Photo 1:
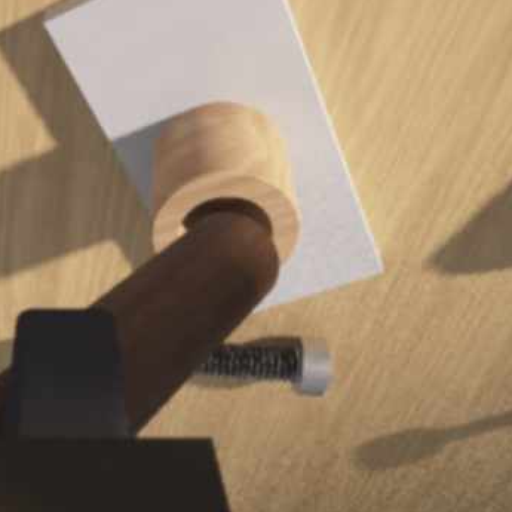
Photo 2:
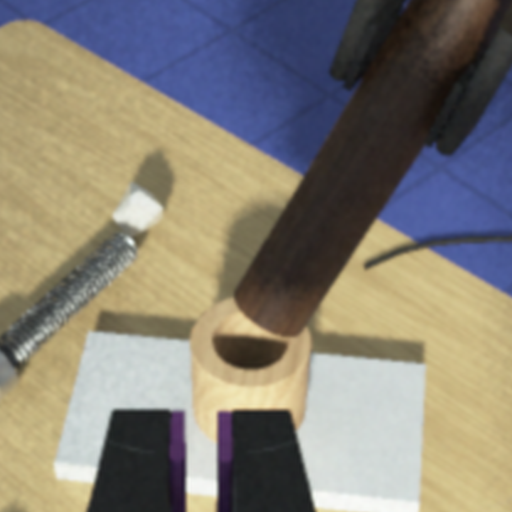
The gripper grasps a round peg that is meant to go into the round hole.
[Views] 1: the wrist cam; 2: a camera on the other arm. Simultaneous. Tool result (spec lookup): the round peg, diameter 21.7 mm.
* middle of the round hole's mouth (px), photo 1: (225,234)
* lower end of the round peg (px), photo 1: (231,260)
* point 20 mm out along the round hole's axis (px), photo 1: (230,291)
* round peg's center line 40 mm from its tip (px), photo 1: (146,336)
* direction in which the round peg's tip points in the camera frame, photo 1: [0.53, -0.40, 0.75]
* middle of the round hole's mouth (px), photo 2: (250,340)
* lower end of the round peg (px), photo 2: (268,310)
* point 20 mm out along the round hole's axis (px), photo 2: (251,292)
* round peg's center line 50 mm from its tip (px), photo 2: (363,160)
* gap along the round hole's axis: 16.0 mm
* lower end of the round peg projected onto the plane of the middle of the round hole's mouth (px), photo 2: (267,348)
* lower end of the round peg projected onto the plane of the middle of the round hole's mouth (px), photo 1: (226,215)
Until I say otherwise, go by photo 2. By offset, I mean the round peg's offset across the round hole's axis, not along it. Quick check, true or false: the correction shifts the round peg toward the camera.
False
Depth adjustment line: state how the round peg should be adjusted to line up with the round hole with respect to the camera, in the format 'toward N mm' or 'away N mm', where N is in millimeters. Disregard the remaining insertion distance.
away 2.8 mm
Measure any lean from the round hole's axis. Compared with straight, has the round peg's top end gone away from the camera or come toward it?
Away
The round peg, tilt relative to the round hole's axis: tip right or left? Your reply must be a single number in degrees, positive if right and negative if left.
-27
